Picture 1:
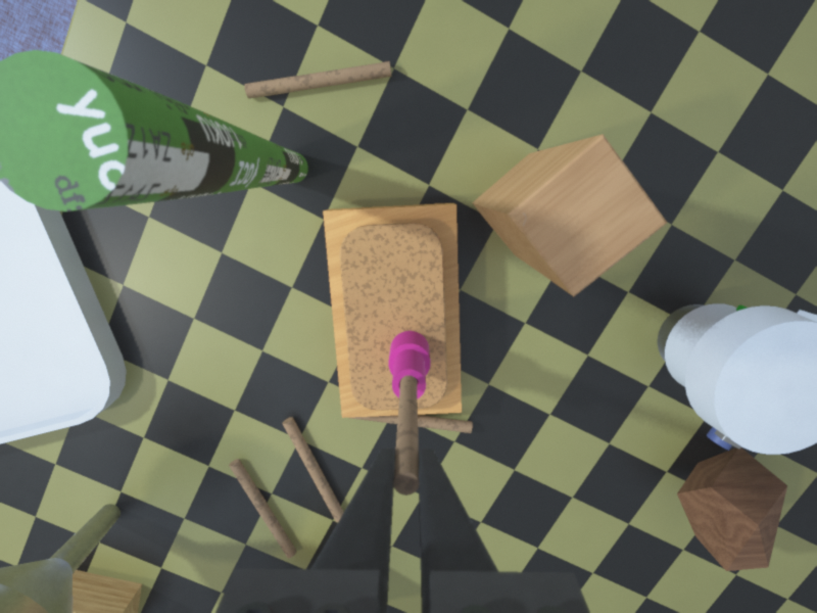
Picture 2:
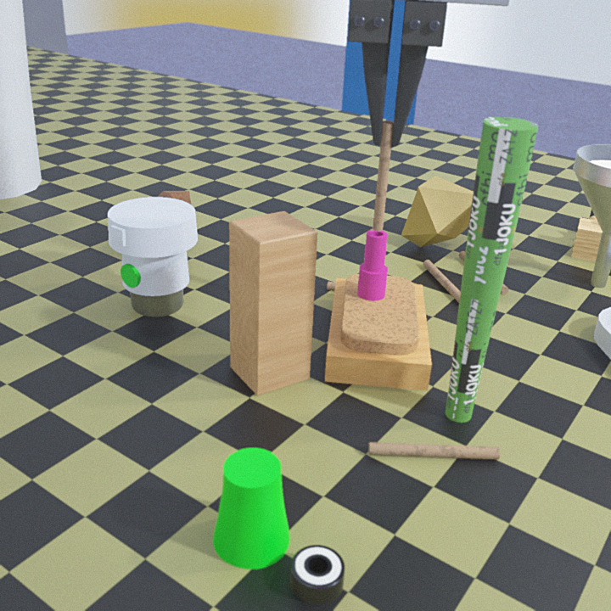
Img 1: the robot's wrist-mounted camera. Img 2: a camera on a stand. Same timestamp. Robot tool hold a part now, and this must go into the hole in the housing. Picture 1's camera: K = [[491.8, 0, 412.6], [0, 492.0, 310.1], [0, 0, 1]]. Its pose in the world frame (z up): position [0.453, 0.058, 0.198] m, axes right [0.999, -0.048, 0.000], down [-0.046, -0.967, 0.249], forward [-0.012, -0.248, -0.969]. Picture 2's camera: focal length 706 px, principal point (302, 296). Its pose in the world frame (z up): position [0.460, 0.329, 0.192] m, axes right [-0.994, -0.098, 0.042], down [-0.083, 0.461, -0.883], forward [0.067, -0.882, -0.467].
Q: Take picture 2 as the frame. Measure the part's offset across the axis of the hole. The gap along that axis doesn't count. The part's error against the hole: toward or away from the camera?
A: Toward
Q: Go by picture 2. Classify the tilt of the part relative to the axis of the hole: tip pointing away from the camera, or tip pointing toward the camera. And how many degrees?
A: away, 1°
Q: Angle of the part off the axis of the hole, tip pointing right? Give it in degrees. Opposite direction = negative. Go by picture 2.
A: 0
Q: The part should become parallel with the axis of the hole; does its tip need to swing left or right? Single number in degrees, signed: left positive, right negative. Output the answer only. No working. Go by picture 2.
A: 0
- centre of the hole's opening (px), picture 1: (409, 385)
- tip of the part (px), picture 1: (408, 383)
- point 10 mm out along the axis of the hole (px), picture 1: (408, 399)
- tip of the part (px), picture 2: (377, 229)
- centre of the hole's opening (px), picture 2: (377, 233)
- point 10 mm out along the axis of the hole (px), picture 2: (378, 215)
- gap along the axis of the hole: 3 mm
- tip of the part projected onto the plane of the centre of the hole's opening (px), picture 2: (377, 235)
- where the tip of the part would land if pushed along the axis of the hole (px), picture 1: (408, 378)
